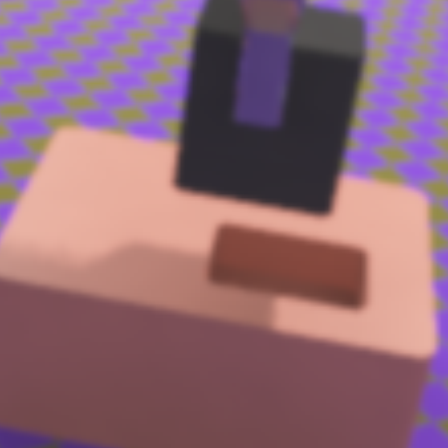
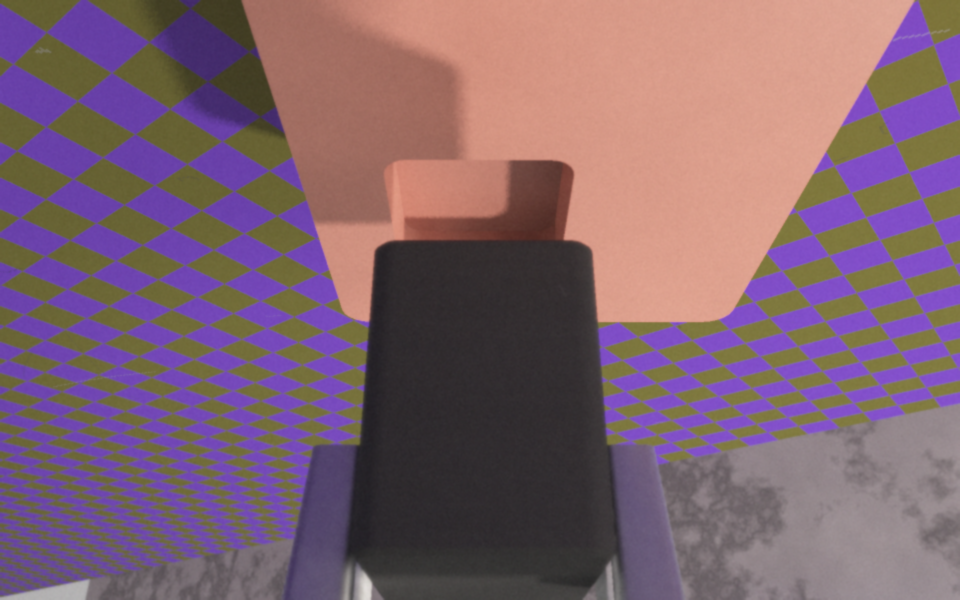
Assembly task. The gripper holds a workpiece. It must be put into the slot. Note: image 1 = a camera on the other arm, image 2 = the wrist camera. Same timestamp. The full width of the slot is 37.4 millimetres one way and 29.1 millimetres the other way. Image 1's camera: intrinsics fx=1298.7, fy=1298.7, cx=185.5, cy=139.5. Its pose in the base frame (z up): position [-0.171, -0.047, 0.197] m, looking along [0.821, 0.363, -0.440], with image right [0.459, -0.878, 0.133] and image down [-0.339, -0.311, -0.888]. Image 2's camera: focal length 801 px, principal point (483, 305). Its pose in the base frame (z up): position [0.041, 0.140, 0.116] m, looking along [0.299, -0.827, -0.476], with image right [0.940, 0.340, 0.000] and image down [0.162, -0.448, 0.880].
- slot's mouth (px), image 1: (289, 264)
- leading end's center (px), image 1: (255, 177)
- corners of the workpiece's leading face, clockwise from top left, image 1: (188, 139), (333, 165), (329, 219), (172, 190)
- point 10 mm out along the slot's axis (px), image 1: (296, 228)
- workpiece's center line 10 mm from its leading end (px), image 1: (262, 138)
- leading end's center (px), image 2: (483, 305)
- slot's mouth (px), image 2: (479, 230)
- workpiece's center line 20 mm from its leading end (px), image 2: (483, 438)
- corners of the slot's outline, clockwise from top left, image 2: (381, 159), (576, 160), (556, 285), (403, 285)
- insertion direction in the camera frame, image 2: [0.00, -0.88, 0.48]
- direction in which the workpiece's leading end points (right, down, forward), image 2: [0.00, -0.88, 0.48]
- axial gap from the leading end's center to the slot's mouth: 20.6 mm
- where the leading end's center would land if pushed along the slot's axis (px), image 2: (483, 190)
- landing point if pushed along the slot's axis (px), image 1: (242, 254)
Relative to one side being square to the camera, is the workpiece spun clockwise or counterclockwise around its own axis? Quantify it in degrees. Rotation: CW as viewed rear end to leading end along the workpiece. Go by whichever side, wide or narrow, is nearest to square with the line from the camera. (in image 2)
0°
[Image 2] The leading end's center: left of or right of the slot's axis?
right
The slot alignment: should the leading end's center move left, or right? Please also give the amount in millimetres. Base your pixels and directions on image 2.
0.7 mm left
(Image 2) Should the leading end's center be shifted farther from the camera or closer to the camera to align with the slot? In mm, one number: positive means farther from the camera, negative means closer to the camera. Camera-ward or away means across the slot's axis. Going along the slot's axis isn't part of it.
11.2
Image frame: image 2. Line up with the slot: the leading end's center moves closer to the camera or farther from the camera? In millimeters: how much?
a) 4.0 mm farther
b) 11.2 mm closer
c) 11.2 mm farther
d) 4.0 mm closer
c
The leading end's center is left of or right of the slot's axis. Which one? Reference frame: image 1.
left
